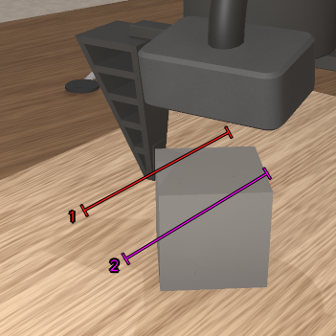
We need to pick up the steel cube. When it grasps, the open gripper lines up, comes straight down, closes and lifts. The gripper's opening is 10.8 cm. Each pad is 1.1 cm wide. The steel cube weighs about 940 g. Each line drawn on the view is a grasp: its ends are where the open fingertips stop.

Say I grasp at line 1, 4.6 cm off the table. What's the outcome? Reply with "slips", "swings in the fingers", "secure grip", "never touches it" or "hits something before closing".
slips
